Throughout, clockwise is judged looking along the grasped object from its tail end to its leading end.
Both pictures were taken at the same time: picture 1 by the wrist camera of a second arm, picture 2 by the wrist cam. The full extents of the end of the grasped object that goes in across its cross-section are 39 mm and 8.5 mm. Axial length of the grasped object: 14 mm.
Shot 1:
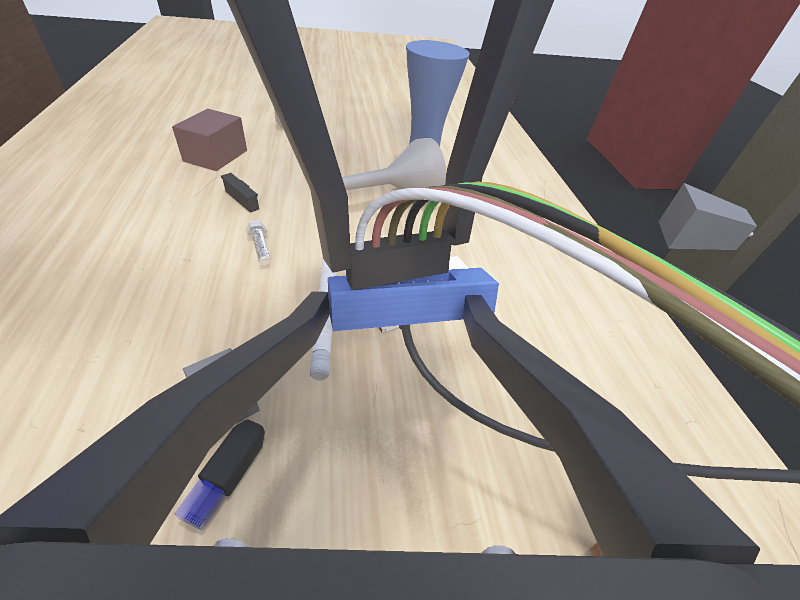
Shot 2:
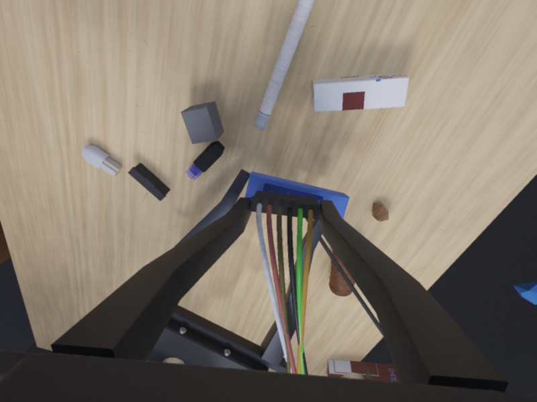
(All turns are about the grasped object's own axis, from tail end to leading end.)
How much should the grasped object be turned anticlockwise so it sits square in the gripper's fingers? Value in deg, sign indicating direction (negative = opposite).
5
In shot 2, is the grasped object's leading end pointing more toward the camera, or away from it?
Away
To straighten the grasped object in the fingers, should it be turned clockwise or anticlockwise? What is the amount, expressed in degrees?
5° anticlockwise
